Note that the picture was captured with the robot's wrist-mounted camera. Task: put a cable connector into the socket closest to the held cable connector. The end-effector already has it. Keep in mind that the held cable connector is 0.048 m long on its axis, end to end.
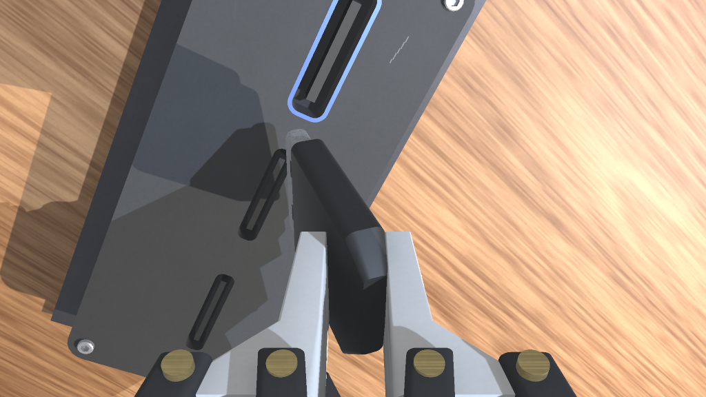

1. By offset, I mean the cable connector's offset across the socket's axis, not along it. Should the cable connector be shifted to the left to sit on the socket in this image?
Yes

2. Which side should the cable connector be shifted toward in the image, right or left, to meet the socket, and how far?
Left, 8.1 mm

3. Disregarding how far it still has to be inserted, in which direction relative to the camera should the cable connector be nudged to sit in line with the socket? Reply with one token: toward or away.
away

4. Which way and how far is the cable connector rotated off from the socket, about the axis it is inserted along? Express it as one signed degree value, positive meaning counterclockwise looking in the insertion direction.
+27°

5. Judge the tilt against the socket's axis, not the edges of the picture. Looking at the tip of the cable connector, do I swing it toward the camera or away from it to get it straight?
Away

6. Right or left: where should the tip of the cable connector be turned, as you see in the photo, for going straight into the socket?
right

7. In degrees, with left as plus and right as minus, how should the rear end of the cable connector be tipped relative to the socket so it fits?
+17°
